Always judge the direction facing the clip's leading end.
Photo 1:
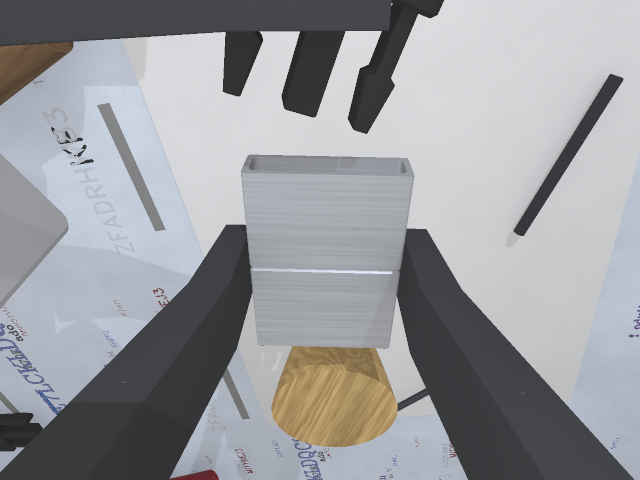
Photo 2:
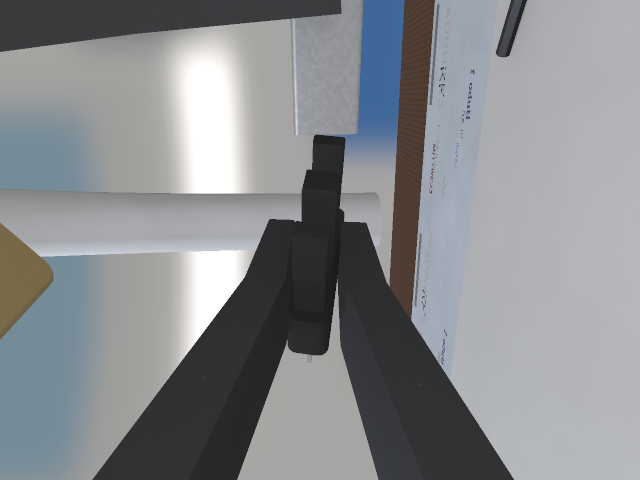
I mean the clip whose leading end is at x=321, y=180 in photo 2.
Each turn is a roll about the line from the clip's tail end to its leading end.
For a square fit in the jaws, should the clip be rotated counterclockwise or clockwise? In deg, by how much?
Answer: counterclockwise, 6.0°
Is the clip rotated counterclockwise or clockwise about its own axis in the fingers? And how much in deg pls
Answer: clockwise, 6.0°
